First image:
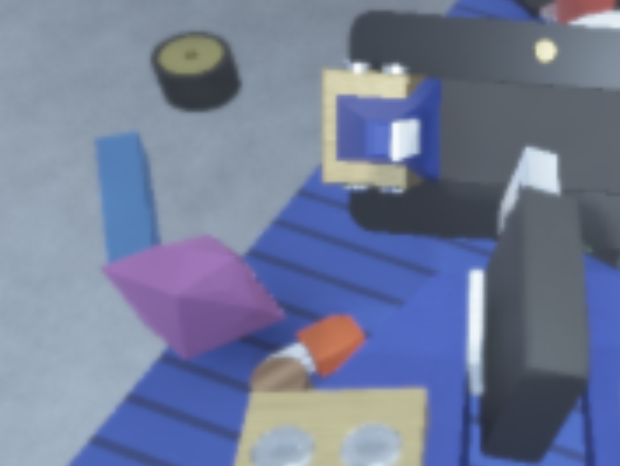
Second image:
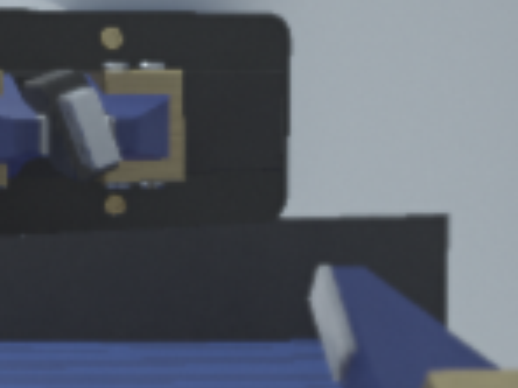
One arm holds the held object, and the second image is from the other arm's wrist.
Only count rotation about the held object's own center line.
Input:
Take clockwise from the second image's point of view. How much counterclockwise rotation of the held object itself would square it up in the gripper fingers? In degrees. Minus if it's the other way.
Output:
-20

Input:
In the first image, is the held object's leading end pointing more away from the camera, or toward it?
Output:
Away
